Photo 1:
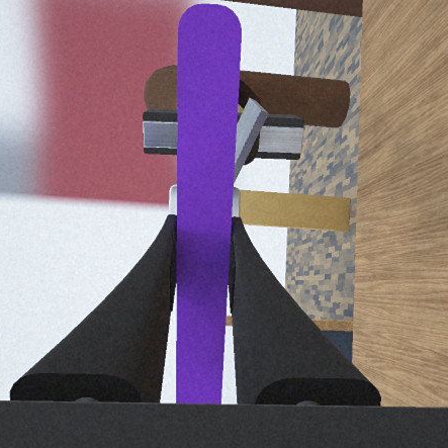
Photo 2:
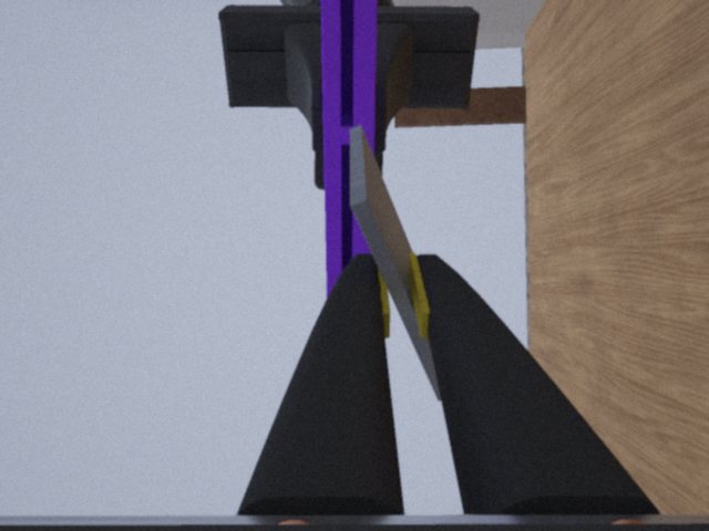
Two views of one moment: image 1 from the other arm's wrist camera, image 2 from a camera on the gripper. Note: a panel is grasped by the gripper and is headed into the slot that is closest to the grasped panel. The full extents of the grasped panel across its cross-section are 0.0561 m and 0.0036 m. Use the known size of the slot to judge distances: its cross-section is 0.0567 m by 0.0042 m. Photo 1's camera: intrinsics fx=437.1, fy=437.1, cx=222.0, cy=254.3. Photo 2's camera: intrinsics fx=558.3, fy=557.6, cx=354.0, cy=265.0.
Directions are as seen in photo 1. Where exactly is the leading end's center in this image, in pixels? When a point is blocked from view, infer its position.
(235, 172)
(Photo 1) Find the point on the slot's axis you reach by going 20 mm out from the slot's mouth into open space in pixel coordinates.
(205, 138)
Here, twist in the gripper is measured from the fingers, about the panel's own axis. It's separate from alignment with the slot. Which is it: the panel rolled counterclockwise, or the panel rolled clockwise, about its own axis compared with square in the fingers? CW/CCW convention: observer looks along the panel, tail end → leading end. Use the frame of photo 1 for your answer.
counterclockwise
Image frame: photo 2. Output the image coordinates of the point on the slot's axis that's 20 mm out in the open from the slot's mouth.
(346, 243)
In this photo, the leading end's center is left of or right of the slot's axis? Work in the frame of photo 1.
right
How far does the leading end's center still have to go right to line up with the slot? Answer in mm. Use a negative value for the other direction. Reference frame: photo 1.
-12.7
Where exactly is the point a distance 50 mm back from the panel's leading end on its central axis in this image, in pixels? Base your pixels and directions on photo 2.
(403, 293)
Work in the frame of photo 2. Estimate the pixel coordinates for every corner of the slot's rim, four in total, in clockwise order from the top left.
(340, 144), (353, 144), (352, 287), (341, 287)
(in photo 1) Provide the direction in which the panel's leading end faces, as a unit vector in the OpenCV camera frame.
[0.03, 0.41, -0.91]
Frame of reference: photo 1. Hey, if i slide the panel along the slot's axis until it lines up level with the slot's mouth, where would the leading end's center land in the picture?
(239, 188)
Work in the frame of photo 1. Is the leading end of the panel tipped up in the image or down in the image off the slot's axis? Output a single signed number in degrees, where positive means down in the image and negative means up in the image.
2
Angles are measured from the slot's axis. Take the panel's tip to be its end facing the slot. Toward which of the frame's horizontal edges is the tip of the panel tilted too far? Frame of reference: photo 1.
Toward the bottom edge
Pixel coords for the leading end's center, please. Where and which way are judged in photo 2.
(389, 209)
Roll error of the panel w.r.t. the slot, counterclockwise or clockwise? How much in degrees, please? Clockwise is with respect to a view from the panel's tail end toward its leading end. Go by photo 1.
counterclockwise, 23°
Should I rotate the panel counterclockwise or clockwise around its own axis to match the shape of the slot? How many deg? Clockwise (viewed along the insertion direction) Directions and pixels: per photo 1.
clockwise, 23°
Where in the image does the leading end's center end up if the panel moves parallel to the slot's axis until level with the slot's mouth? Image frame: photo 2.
(384, 181)
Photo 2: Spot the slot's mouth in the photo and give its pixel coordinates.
(346, 220)
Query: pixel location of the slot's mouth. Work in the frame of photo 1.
(204, 145)
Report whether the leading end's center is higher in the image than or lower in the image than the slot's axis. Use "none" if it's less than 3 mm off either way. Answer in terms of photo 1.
lower
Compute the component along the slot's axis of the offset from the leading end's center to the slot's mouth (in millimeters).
27.7 mm
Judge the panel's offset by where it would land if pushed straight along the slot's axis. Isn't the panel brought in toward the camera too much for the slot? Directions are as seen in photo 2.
Yes
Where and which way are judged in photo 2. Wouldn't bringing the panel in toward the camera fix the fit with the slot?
No
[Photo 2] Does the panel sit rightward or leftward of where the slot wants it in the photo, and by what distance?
Rightward, 14.6 mm
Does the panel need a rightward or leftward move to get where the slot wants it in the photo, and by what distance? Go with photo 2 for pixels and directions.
Leftward, 14.6 mm
